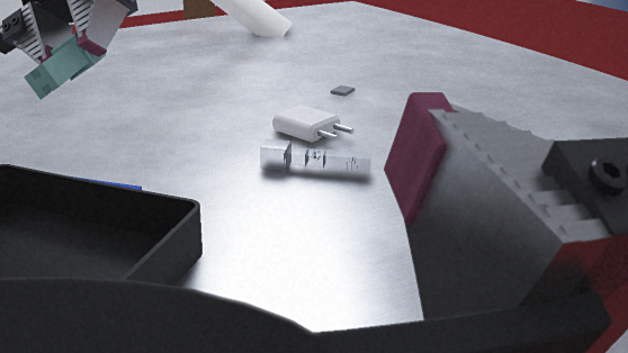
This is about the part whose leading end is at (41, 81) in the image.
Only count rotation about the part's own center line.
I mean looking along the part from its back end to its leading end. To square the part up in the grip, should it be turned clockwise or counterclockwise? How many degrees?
counterclockwise, 5°
